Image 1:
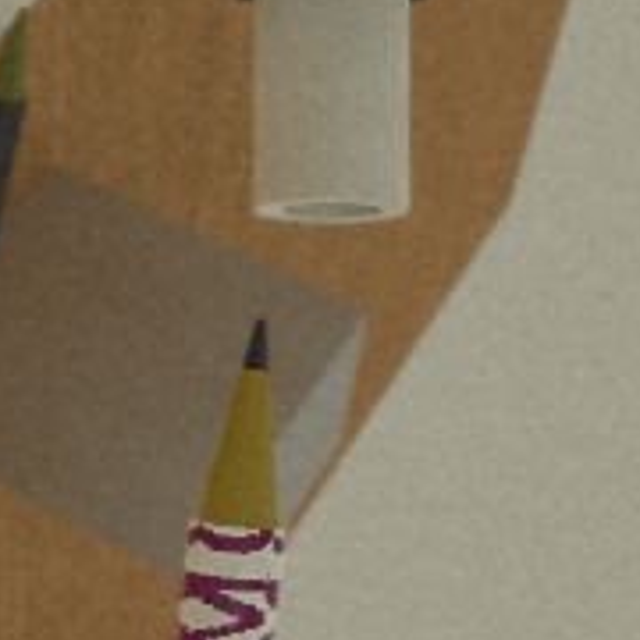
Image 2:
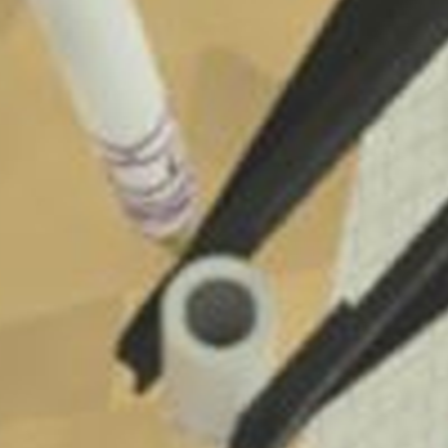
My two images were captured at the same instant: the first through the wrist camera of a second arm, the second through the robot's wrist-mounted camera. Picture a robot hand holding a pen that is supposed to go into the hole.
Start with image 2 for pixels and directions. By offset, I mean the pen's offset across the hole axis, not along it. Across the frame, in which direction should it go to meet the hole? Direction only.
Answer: right
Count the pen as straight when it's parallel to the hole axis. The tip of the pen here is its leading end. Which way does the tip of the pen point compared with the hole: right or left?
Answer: Right
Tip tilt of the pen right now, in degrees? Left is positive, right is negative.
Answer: -7°
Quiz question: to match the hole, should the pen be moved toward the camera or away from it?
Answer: Toward it
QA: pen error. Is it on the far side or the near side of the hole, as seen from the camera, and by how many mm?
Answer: Far side, 3.3 mm
